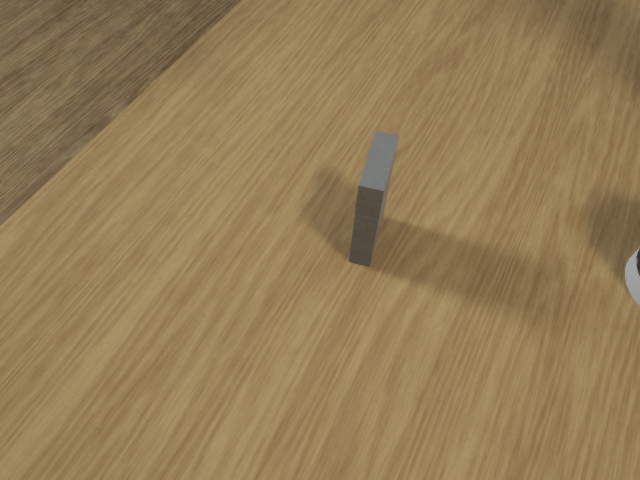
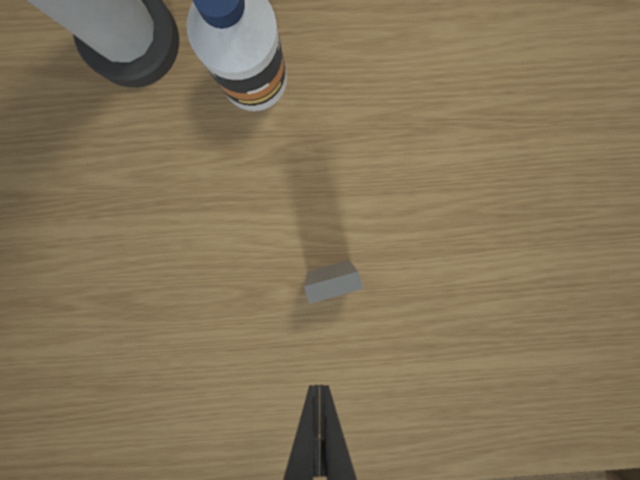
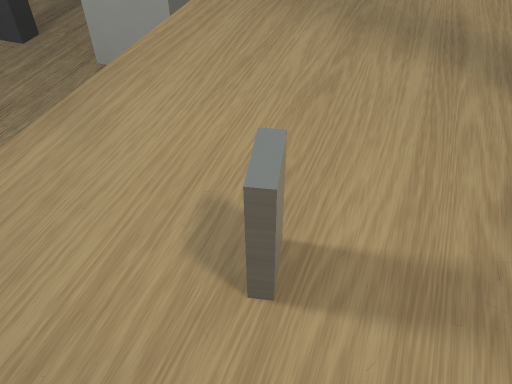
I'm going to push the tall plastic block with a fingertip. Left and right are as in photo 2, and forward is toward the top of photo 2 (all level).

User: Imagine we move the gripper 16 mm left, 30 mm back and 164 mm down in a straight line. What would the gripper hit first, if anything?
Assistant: Nothing
